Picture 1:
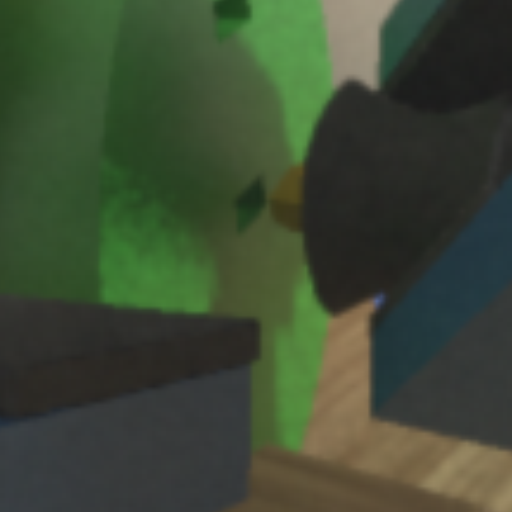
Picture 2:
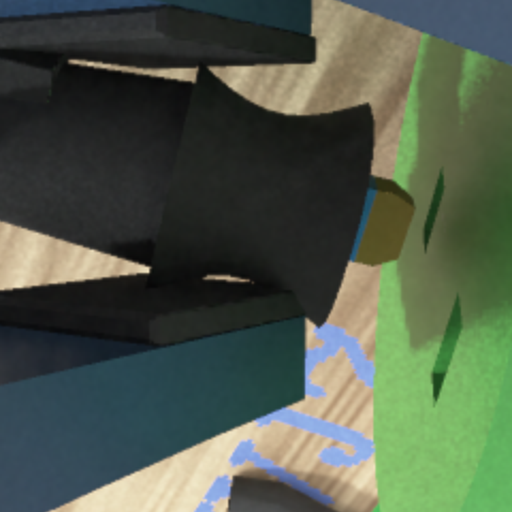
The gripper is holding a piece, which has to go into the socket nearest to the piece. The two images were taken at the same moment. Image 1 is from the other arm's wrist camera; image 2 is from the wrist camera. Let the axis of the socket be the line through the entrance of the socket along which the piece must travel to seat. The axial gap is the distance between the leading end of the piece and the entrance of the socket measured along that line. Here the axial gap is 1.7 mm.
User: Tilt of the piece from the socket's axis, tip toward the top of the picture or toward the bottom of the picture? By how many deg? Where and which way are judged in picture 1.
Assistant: Up, 2.0°
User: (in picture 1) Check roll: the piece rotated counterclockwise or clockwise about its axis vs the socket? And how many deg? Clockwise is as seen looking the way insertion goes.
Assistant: Counterclockwise, 12.8°
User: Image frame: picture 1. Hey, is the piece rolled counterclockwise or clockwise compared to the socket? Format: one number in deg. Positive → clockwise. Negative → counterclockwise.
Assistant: -12.8
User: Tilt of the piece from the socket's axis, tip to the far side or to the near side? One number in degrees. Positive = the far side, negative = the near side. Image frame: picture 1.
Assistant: 5.4
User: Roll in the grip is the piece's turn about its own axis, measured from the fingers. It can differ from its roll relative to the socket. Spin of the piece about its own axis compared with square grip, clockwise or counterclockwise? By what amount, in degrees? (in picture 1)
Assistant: Clockwise, 24.4°
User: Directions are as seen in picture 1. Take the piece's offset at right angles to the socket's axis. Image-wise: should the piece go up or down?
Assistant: Down
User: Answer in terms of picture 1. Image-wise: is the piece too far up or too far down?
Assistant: Too far up
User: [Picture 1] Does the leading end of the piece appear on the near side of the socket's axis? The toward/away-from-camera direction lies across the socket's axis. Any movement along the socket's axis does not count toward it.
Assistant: No
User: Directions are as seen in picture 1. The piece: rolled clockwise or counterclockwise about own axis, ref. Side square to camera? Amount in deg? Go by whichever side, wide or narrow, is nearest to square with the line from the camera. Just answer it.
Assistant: Counterclockwise, 33.1°
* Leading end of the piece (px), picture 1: [281, 193]
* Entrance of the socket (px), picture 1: [251, 203]
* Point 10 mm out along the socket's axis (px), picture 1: [386, 206]
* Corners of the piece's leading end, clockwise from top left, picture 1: [290, 166], [294, 187], [272, 220], [268, 198]
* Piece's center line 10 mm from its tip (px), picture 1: [411, 200]
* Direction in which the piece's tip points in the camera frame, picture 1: [-0.93, -0.02, 0.37]
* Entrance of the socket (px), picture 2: [433, 210]
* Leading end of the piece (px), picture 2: [405, 228]
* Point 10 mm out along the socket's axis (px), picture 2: [301, 190]
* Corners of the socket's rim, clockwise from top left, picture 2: [442, 164], [444, 188], [424, 254], [422, 230]
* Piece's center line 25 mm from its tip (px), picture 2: [74, 152]
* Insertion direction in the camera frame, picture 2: [0.98, 0.15, 0.10]
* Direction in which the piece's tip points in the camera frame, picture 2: [0.96, 0.23, 0.16]
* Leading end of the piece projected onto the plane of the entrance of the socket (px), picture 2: [427, 231]
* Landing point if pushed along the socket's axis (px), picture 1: [259, 192]
